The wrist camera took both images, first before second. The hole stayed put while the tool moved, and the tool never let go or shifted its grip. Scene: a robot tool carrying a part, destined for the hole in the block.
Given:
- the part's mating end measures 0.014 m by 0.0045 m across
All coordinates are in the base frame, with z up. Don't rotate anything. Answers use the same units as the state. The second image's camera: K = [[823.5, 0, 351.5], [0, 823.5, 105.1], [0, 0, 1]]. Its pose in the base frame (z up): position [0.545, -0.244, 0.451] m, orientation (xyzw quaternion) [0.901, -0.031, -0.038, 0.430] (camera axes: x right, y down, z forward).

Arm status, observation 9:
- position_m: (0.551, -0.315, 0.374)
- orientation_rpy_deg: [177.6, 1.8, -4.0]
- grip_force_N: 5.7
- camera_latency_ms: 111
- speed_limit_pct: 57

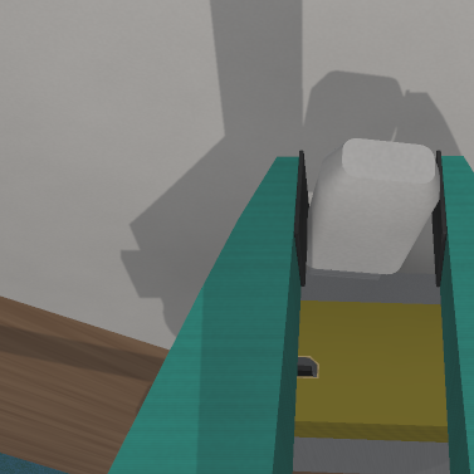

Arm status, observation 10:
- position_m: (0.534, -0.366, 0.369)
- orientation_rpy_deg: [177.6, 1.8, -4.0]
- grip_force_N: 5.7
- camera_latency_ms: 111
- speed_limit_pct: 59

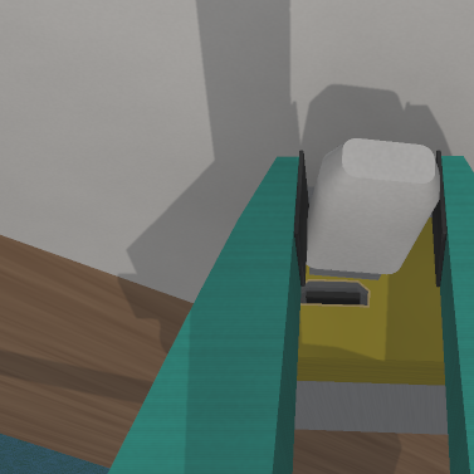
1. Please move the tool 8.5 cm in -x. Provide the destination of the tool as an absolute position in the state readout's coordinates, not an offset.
(0.449, -0.366, 0.369)
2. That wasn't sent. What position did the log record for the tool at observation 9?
(0.551, -0.315, 0.374)
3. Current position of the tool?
(0.534, -0.366, 0.369)
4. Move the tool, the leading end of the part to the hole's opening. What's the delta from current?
(-0.003, -0.007, 0.002)
